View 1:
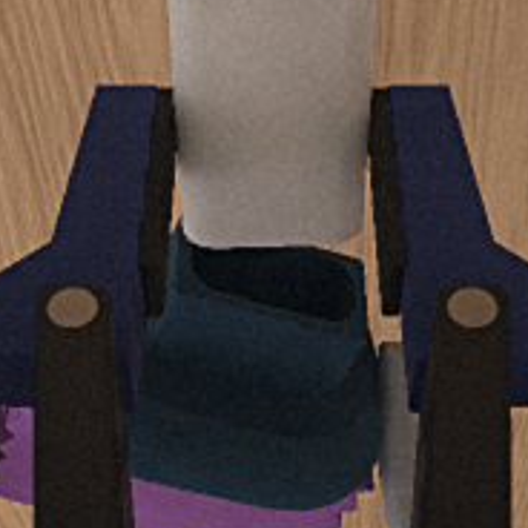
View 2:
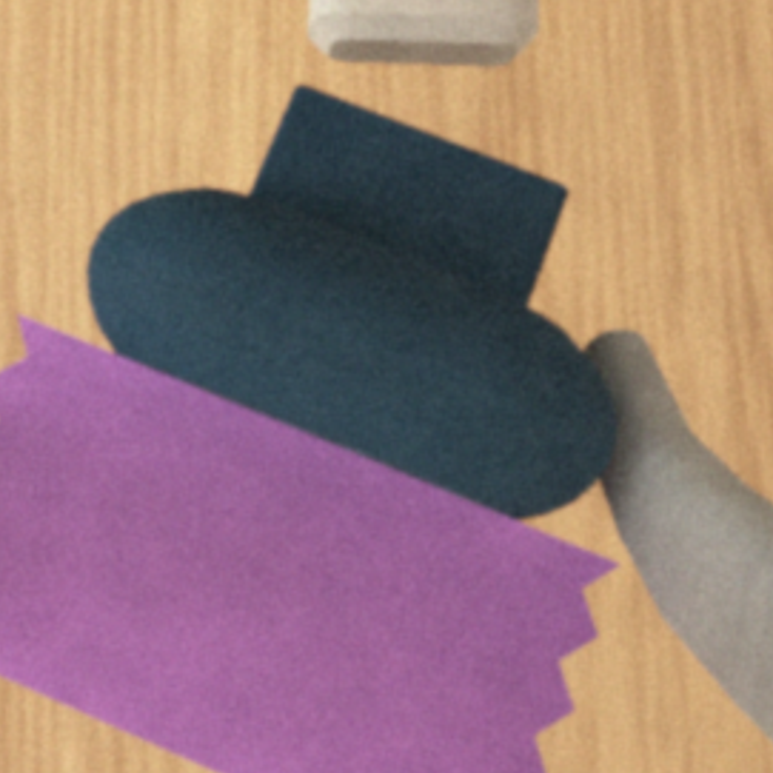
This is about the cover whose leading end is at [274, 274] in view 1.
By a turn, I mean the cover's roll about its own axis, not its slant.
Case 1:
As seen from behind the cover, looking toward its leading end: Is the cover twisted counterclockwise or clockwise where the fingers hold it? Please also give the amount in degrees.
0 degrees
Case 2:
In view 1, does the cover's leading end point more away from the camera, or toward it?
Toward
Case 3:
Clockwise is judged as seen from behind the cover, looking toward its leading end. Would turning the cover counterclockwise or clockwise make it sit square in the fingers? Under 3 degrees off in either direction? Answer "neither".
neither
